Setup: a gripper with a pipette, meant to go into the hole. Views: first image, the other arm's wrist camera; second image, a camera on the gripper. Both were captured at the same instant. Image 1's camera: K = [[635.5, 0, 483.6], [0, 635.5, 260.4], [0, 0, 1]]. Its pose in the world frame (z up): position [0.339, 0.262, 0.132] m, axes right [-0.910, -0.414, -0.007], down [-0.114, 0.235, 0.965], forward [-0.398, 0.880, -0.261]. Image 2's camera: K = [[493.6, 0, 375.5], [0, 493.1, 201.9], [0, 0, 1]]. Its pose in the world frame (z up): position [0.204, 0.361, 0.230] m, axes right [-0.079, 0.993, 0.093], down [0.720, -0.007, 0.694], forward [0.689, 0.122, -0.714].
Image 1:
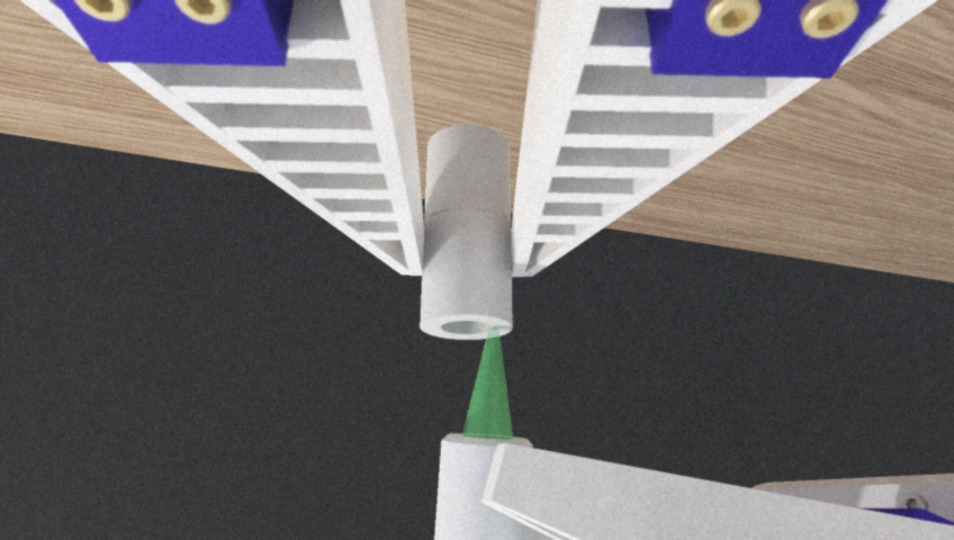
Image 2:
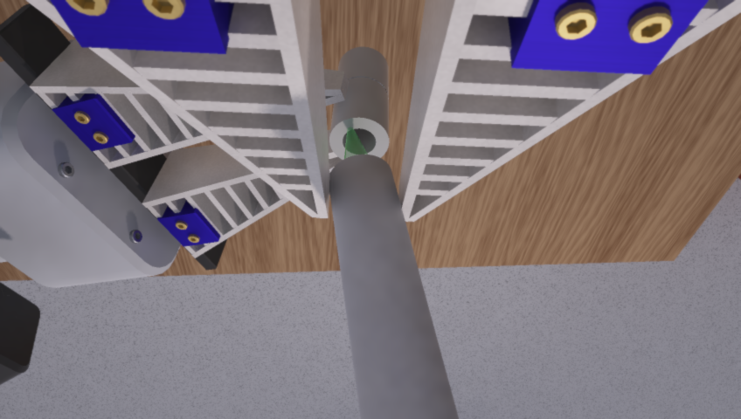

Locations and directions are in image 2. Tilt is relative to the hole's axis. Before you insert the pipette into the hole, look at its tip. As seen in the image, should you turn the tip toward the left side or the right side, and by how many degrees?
The right side, 10 degrees

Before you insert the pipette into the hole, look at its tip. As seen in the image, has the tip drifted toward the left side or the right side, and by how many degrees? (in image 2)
The left side, 10 degrees

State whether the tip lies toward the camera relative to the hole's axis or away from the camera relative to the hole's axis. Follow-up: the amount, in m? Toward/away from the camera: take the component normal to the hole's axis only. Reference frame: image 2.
0.0045 m toward

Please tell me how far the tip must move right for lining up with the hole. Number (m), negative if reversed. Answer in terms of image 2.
0.0028

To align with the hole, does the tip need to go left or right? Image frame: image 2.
Right

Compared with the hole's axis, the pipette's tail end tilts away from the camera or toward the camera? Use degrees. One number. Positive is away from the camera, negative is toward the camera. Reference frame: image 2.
-1

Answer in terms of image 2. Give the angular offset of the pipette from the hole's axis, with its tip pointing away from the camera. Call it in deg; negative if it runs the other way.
1
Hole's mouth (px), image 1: (466, 327)
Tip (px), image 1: (493, 328)
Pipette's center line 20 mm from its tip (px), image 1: (487, 437)
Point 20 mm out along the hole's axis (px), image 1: (464, 435)
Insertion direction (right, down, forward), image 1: [0.00, -0.93, 0.37]
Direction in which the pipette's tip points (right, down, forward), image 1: [0.06, -0.98, 0.21]
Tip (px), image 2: (350, 129)
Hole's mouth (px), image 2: (359, 141)
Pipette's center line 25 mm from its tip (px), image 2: (362, 190)
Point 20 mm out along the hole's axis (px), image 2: (356, 189)
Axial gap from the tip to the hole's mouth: 0.0003 m
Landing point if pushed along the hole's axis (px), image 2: (350, 129)
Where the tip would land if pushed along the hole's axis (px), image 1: (493, 327)

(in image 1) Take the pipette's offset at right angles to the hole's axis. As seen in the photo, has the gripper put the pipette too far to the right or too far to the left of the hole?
It has put it too far to the right.

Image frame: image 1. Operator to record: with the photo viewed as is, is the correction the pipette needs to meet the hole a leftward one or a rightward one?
Leftward
